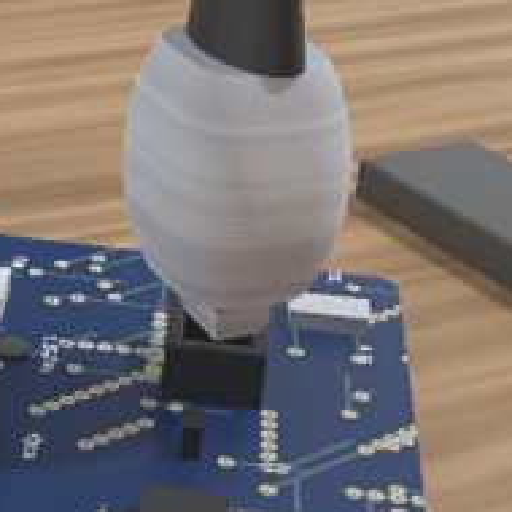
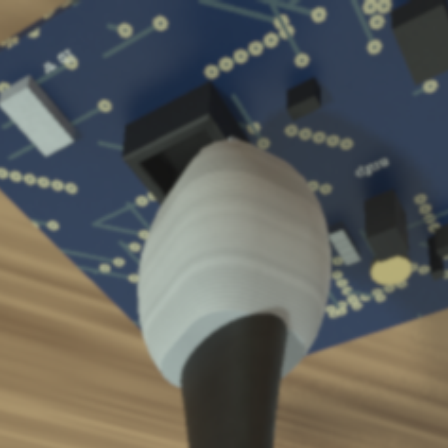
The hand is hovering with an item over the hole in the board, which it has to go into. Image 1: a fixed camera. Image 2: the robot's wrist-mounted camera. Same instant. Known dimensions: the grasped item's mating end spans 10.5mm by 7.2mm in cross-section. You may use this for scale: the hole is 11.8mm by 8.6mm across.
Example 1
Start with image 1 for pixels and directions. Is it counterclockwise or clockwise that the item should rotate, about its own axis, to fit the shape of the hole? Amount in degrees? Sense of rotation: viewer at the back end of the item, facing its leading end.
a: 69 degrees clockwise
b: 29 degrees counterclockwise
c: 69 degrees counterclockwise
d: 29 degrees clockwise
d
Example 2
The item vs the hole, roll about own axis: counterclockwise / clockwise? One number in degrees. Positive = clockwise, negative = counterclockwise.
-29
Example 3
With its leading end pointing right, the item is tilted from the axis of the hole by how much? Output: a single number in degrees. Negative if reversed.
1
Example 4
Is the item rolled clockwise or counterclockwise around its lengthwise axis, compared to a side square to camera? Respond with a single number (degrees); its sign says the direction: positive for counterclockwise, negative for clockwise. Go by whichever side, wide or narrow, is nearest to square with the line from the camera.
30
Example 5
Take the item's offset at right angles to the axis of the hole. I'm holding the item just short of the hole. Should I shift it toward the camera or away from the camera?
I should shift it away from the camera.
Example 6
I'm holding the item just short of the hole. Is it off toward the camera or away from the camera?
It's off toward the camera.
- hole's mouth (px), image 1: (218, 320)
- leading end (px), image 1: (221, 320)
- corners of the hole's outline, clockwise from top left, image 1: (186, 295), (253, 303), (251, 345), (182, 337)
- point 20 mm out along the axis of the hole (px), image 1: (234, 173)
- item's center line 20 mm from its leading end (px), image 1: (234, 167)
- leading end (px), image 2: (233, 164)
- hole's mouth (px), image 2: (186, 168)
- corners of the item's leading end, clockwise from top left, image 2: (231, 136), (264, 153), (235, 191), (202, 176)
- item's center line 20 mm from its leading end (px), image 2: (232, 271)
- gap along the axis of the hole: 4.3 mm
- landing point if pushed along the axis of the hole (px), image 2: (234, 144)
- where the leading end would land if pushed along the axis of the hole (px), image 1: (217, 352)
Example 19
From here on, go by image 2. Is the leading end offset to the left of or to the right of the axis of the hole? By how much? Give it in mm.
7.1 mm right
